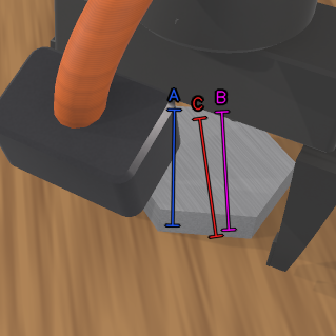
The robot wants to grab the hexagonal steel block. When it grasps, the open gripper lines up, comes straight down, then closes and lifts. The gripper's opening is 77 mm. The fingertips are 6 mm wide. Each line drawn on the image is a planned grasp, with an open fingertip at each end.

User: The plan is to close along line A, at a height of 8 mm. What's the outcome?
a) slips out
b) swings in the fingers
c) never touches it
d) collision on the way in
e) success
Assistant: e
